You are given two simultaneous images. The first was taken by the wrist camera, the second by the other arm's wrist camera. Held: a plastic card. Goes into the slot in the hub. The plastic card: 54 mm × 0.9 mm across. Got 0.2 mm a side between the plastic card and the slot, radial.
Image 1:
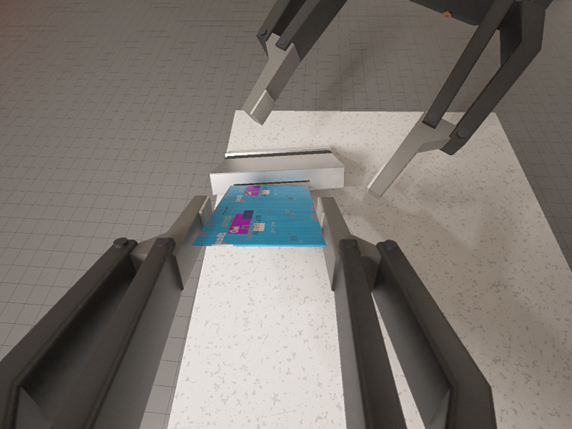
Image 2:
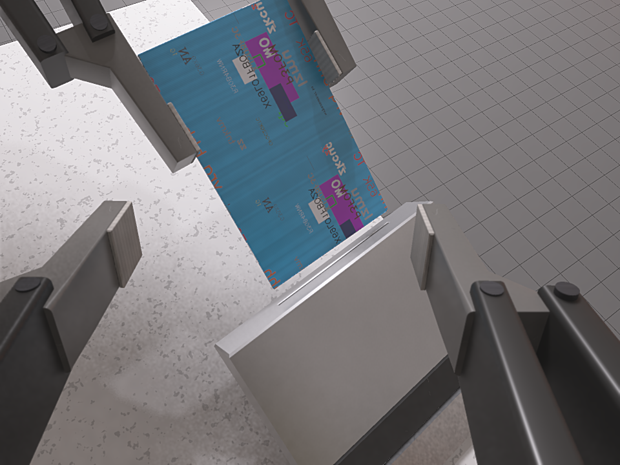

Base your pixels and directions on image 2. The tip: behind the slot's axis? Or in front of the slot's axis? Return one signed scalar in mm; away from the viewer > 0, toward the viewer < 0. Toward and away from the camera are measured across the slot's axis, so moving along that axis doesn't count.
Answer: 1.6
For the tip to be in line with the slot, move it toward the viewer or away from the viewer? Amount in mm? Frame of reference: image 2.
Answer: toward, 1.6 mm
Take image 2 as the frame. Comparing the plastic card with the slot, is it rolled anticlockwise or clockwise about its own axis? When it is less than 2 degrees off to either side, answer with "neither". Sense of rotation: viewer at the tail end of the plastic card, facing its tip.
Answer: clockwise
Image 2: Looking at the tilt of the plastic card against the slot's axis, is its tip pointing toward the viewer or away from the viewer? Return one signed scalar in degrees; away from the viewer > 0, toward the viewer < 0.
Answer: 0.0
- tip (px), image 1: (269,186)
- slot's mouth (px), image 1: (271,183)
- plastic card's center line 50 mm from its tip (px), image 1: (264,212)
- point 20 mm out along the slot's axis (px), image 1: (270,191)
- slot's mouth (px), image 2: (336,260)
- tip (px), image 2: (333,247)
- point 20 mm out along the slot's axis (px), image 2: (311,213)
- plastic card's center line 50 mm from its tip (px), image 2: (267,123)
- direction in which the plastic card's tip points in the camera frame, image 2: [0.46, 0.85, 0.27]
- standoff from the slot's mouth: 4.5 mm
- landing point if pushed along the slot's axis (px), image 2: (339,258)
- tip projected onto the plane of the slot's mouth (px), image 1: (269,184)
